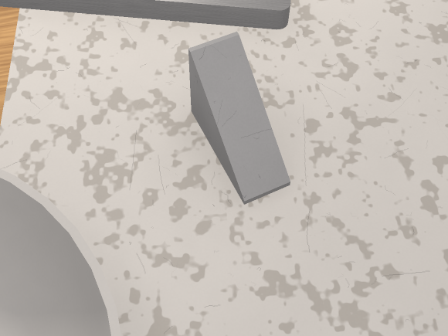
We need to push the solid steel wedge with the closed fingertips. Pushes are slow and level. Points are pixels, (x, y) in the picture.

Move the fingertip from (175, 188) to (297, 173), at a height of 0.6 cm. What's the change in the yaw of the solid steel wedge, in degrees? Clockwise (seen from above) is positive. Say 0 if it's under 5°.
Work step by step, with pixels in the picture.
In the picture, it goes mostly right.
The center of mass is at (231, 114). Projected to the push's height, it's at (231, 126).
The push's line passes below the center of mass.
Pushing right, below the center of mass, turns it counterclockwise.
Answer: -41
